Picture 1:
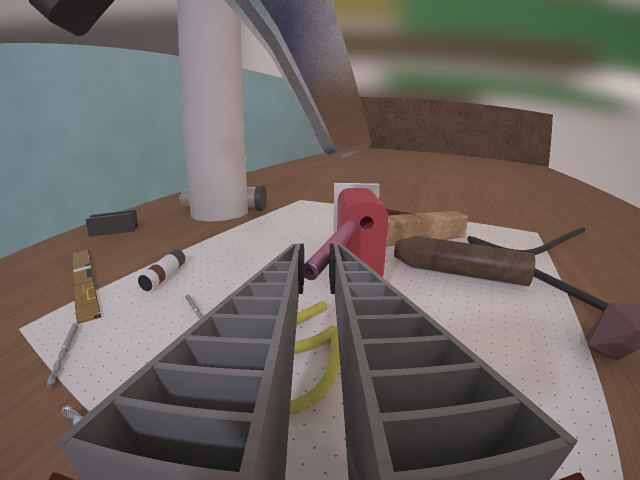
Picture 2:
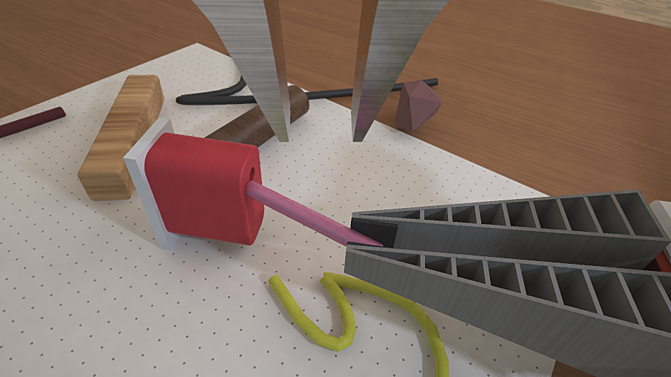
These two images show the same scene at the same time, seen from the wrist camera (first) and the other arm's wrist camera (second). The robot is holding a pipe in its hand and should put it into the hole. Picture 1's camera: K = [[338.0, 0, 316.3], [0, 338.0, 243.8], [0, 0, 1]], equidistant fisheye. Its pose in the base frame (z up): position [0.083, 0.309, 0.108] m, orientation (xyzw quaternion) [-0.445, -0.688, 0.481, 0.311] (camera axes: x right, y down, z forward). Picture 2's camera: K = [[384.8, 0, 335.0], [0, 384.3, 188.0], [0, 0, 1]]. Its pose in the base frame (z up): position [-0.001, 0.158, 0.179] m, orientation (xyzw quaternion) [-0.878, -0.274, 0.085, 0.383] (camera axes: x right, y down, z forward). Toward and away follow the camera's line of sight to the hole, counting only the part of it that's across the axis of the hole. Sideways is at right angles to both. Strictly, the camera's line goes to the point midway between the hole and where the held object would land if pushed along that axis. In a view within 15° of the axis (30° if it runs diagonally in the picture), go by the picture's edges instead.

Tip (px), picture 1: (352, 224)
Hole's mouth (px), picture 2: (252, 175)
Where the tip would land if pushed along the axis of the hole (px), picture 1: (352, 223)
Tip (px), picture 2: (249, 188)
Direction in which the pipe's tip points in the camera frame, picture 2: [-0.86, -0.40, 0.31]
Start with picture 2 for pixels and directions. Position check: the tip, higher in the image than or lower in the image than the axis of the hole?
Lower
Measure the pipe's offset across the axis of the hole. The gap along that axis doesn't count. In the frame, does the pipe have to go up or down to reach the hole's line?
It has to go up in the frame.
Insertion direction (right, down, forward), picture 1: [0.00, -0.34, 0.94]
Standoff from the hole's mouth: 2 mm
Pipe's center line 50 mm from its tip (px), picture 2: (341, 234)
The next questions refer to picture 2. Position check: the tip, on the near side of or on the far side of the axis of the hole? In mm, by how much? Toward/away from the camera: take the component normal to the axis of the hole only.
Near side, 6 mm
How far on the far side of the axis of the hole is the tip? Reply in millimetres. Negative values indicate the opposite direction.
-6
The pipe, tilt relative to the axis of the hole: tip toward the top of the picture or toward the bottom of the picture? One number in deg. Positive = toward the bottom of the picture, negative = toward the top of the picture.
-16
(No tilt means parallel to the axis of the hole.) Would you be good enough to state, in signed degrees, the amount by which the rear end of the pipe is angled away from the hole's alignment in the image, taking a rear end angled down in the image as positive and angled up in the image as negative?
+16°
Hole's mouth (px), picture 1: (366, 223)
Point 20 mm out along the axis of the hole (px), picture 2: (292, 181)
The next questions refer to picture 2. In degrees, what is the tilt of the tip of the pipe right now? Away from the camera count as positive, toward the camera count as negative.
+14°
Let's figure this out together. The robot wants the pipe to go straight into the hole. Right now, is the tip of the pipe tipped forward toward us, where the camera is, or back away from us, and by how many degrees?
Back away from us, 14 degrees.
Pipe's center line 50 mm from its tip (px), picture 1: (324, 255)
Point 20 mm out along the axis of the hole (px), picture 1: (371, 233)
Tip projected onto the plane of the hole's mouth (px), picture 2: (246, 187)
